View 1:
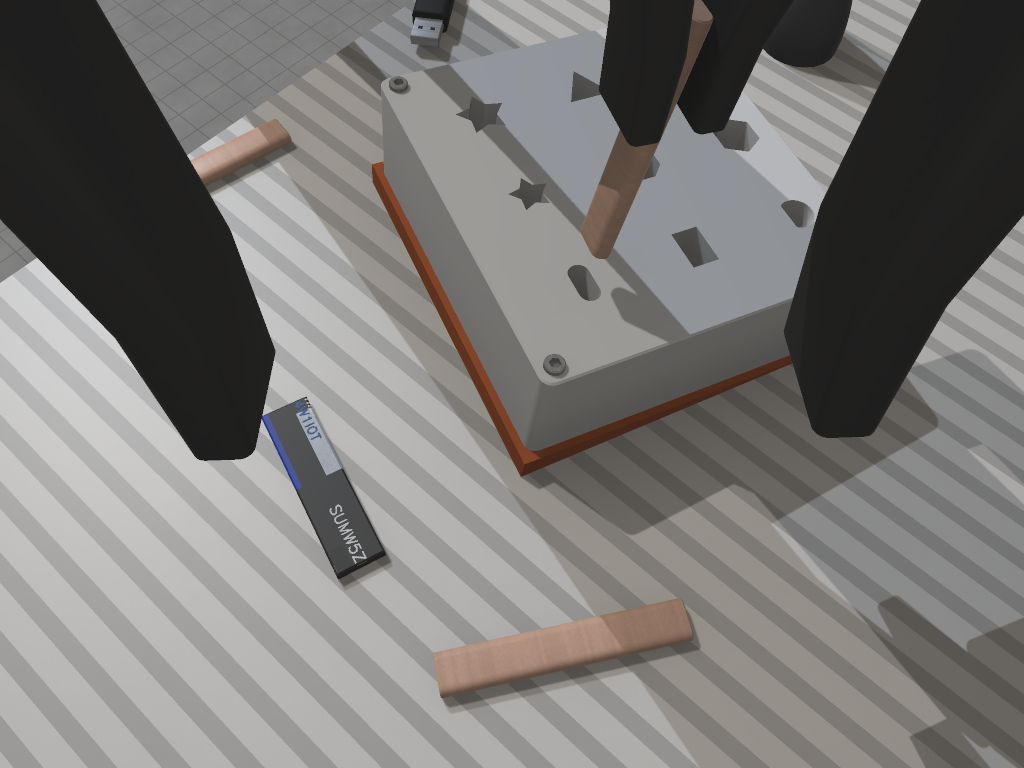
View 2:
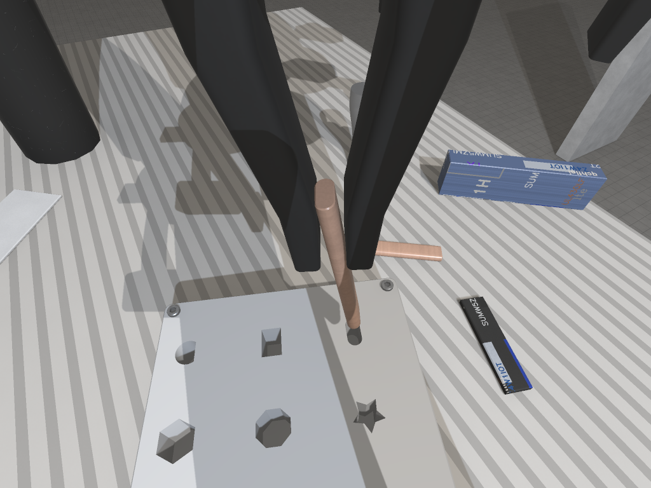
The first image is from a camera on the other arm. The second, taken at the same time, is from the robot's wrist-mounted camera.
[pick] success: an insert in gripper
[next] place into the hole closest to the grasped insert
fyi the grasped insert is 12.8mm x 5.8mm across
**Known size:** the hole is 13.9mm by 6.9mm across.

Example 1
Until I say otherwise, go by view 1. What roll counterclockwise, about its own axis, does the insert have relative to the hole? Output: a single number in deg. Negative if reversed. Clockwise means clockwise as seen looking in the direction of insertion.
-6
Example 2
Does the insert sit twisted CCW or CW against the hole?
It sits twisted 6° CW.
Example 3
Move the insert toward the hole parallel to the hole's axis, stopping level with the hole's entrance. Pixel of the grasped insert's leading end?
(584, 280)
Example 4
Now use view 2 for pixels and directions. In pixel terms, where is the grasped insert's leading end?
(353, 315)
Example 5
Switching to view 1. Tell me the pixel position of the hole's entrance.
(584, 282)
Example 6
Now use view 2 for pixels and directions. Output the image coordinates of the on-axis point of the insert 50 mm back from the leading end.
(337, 247)
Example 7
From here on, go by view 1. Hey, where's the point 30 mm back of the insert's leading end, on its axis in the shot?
(628, 162)
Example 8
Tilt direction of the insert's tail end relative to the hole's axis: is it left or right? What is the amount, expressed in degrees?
right, 5°
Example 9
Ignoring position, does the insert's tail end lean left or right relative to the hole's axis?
right
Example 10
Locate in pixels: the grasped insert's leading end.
(594, 243)
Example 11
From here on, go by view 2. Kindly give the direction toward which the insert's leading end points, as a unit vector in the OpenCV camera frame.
[0.17, 0.61, 0.77]
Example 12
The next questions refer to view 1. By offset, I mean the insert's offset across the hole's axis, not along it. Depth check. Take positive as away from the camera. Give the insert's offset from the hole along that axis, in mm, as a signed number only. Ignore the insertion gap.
+1.0
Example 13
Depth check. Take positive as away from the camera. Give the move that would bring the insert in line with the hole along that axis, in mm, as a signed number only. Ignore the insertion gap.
-1.0
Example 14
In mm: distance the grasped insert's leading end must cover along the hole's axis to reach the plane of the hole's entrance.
17.2 mm
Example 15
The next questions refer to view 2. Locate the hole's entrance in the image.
(353, 331)
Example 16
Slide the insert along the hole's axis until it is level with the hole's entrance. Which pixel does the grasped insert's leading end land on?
(352, 333)
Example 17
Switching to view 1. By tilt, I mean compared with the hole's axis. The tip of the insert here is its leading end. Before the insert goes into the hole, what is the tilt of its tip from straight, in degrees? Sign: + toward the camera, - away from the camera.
+5°
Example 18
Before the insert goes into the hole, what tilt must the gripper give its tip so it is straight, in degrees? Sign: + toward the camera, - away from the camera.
-5°
